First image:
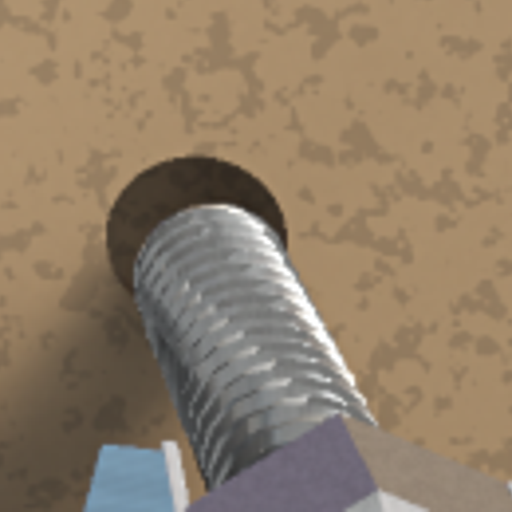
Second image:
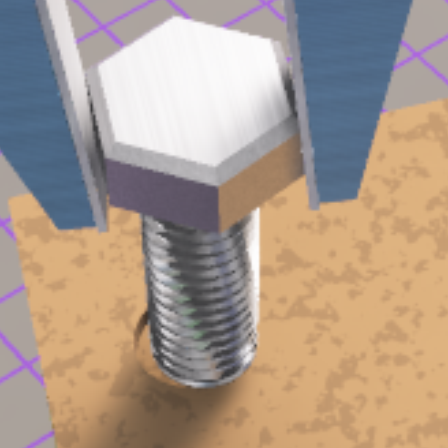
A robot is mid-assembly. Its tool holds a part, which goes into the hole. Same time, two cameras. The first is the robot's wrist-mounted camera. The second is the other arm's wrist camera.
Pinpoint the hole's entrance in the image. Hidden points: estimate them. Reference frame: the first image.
(196, 239)

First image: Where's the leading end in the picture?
(208, 272)

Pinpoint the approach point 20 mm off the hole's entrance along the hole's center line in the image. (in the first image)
(247, 437)

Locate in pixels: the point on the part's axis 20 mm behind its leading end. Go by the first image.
(302, 482)

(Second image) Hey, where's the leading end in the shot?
(204, 346)

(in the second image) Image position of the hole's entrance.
(194, 336)

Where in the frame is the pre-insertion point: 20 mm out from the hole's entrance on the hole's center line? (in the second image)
(163, 195)

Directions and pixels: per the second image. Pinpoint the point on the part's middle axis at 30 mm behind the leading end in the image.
(195, 122)

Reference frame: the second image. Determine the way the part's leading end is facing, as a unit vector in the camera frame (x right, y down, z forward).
[-0.05, 0.52, 0.86]

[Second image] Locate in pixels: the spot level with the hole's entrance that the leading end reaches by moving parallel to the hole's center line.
(205, 350)

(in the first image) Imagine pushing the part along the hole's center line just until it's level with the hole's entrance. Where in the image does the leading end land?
(207, 267)

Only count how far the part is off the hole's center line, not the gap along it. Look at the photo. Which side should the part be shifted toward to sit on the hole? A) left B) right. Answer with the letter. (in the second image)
A

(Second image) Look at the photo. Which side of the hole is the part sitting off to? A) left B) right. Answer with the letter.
B

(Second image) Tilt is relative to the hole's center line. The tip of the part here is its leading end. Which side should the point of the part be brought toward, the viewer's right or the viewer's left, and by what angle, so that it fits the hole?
The viewer's right, 6°

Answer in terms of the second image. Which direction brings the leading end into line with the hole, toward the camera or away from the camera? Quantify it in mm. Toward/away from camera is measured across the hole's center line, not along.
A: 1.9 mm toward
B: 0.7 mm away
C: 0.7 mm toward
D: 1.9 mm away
D

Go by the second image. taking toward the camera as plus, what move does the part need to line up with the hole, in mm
-1.9 mm
